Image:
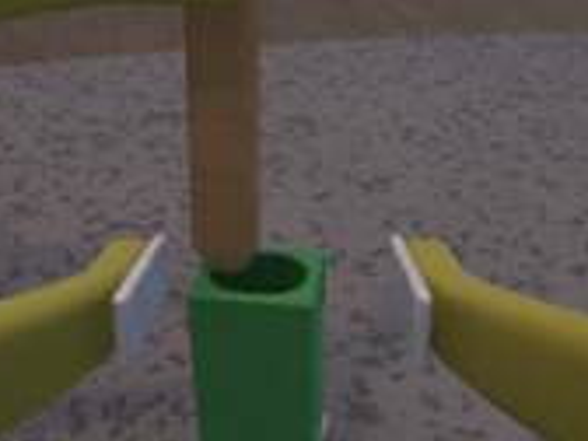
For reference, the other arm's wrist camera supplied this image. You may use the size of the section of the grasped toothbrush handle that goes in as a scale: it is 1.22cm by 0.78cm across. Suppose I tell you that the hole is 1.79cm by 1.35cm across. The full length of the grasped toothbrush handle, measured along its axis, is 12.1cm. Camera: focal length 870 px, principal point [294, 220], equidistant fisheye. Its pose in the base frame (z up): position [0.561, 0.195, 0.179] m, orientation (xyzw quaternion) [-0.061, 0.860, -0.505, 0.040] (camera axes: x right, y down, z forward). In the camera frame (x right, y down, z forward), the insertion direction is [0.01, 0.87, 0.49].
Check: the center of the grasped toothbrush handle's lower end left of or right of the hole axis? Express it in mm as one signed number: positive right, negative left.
-5.5

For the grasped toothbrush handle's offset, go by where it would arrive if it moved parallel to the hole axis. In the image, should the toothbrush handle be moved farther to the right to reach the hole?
Yes
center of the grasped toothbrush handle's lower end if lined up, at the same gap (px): [257, 267]

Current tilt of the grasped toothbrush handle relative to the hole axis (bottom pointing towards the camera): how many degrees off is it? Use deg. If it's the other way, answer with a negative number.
6

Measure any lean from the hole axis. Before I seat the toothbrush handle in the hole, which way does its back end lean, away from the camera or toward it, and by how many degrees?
Away from the camera, by 6 degrees.

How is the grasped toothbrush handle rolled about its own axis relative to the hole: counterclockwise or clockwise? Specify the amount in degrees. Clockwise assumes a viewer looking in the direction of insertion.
3° counterclockwise

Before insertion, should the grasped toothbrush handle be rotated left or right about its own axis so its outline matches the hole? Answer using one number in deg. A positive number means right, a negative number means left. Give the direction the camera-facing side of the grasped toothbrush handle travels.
-3
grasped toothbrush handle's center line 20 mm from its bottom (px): [224, 157]

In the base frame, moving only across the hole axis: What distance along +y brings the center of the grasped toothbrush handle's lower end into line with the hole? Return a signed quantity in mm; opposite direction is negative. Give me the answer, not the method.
0.1
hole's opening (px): [257, 272]

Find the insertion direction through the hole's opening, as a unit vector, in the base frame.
[0.00, 0.00, -1.00]
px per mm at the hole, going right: 5.7

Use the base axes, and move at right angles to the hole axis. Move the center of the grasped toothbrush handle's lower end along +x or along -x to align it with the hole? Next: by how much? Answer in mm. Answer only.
5.6 mm -x
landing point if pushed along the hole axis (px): [227, 270]

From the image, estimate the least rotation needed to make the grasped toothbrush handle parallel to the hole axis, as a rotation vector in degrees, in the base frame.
[-6, 0, 0]

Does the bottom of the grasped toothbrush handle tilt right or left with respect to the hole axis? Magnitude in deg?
1° left
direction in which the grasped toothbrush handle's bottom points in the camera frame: [-0.01, 0.92, 0.39]
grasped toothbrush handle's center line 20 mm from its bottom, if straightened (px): [221, 162]
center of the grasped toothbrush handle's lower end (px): [226, 264]
